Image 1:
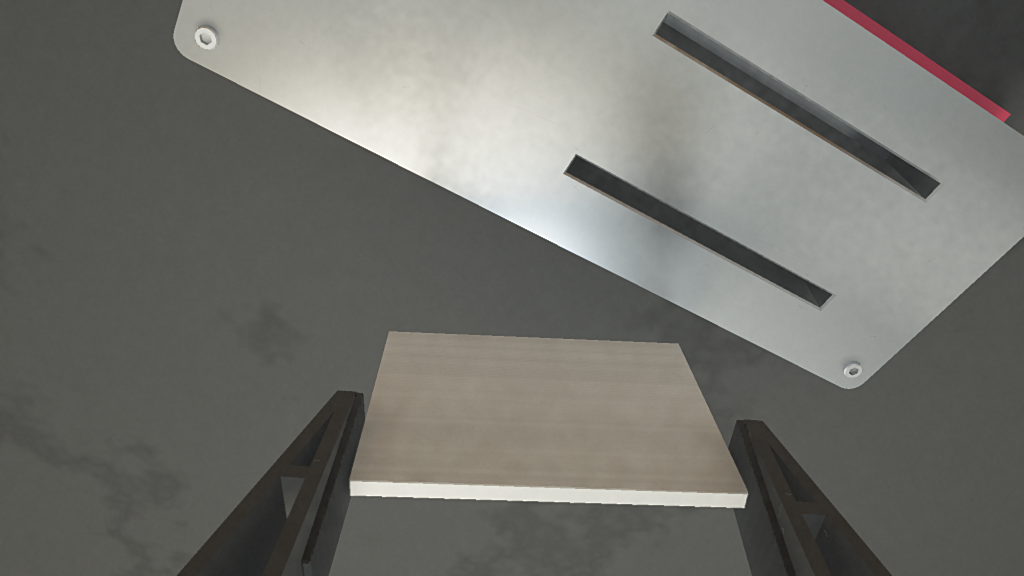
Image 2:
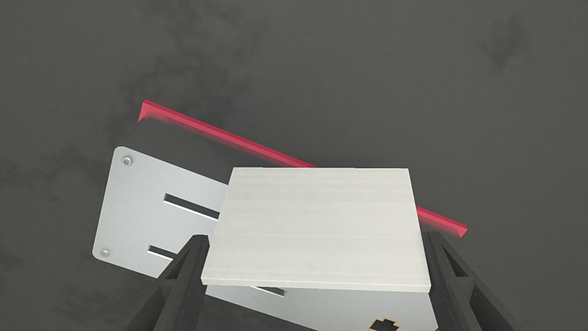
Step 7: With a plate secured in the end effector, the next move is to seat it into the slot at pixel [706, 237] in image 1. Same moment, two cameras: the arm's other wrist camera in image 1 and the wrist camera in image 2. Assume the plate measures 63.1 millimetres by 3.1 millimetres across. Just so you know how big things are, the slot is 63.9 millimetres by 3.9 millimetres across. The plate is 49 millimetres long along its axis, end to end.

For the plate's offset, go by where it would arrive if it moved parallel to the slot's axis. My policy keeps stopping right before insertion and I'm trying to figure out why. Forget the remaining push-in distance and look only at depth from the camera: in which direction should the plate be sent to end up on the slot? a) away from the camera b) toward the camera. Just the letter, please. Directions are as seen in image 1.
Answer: b

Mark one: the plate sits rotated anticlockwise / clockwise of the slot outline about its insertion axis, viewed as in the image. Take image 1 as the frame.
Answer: anticlockwise

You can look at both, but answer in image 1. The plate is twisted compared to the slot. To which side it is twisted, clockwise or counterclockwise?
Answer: Counterclockwise

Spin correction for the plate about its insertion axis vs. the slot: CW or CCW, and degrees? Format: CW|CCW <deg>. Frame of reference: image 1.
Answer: CW 26

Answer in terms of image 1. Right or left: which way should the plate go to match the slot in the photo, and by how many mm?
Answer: Right, 39 mm

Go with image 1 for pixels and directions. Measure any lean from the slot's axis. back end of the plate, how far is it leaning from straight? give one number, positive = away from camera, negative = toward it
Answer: -8°

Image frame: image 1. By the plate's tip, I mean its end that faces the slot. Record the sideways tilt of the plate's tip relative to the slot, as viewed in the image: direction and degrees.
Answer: Left, 4°
